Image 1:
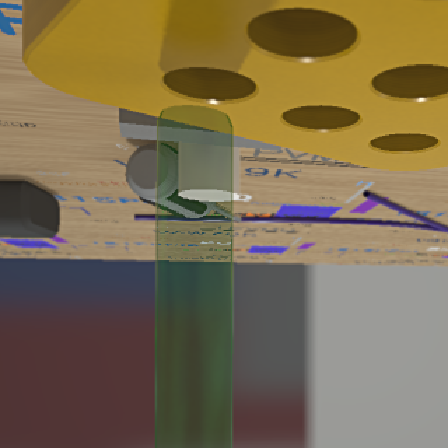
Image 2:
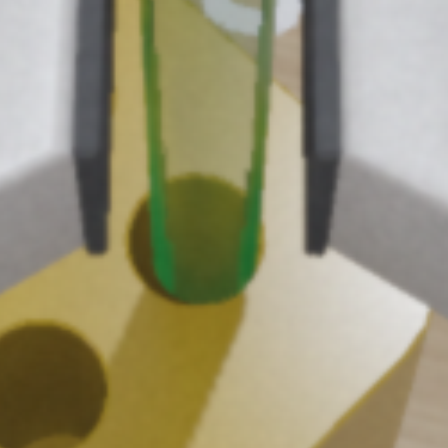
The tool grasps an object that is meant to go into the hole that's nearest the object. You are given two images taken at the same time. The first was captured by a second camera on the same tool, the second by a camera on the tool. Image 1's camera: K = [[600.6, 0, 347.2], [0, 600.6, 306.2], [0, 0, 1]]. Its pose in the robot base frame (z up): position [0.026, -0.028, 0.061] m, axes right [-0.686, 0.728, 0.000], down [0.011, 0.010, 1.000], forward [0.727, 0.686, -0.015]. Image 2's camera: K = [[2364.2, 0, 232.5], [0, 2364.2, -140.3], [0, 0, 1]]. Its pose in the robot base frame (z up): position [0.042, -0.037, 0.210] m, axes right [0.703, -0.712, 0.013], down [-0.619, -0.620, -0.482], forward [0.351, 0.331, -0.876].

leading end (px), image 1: (195, 116)
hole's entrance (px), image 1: (210, 87)
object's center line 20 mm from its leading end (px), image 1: (194, 300)
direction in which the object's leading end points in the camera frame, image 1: [0.00, -1.00, 0.01]
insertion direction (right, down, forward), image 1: [0.00, -1.00, 0.01]
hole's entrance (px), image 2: (195, 239)
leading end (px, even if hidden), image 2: (205, 257)
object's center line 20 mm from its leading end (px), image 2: (206, 159)
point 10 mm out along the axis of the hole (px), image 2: (195, 193)
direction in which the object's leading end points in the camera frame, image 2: [-0.01, 0.48, 0.88]
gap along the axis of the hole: 4.4 mm
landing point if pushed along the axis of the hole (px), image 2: (205, 277)
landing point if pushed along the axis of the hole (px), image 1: (195, 76)

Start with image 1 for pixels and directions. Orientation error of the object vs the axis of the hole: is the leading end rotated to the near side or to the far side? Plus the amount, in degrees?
0°

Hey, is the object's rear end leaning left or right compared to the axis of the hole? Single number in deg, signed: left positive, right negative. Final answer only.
0

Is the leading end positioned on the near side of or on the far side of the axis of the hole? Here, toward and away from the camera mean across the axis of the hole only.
near side

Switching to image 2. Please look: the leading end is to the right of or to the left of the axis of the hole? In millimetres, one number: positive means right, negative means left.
+0.8

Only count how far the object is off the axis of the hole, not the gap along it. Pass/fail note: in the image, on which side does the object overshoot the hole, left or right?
Right
